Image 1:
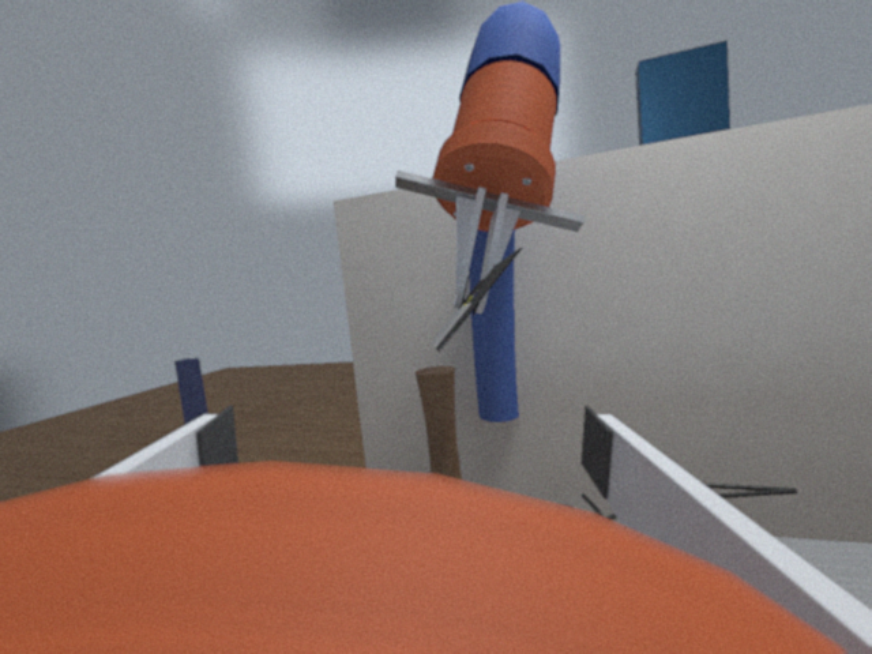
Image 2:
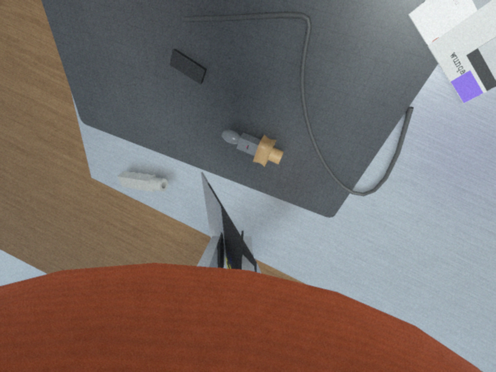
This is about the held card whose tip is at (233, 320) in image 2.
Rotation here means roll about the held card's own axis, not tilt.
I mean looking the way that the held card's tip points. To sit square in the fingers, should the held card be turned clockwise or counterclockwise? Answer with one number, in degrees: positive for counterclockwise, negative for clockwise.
-25
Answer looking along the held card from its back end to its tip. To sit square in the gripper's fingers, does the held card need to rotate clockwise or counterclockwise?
clockwise
